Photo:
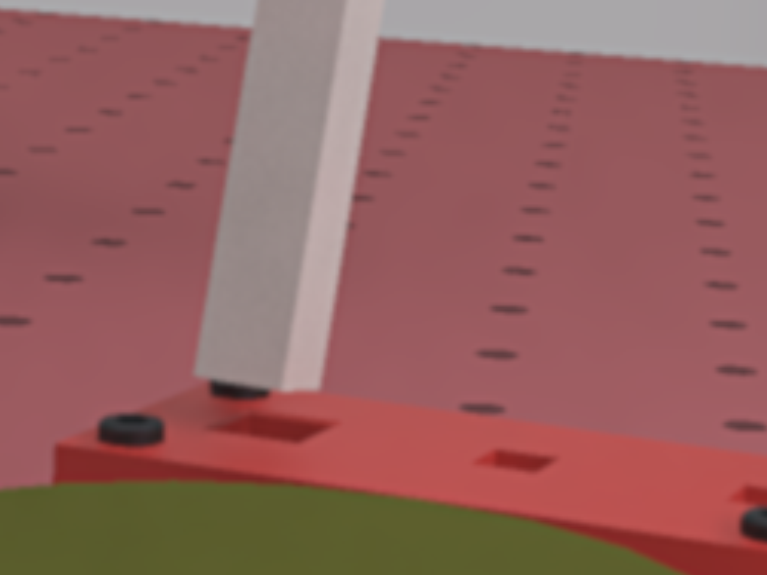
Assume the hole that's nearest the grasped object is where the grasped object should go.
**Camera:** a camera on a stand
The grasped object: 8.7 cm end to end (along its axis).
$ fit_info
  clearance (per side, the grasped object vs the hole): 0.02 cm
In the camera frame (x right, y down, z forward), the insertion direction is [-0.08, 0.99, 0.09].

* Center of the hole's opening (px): (272, 425)
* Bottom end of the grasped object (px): (257, 382)
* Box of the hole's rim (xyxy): [206, 409, 337, 442]
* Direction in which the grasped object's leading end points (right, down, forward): [-0.15, 0.99, -0.07]
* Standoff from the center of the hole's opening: 5 mm
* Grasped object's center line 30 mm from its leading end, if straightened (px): (275, 99)
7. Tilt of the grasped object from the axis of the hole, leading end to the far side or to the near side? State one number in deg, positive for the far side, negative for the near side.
-8
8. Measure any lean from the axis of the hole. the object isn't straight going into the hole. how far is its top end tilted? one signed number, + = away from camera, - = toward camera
+8°
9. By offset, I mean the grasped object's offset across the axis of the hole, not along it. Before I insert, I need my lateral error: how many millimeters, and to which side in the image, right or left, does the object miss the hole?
2 mm, left
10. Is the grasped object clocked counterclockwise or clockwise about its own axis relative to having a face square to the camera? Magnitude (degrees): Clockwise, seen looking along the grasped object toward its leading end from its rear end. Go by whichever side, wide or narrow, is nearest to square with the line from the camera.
Clockwise, 24°
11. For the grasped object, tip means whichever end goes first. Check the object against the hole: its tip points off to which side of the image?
Left
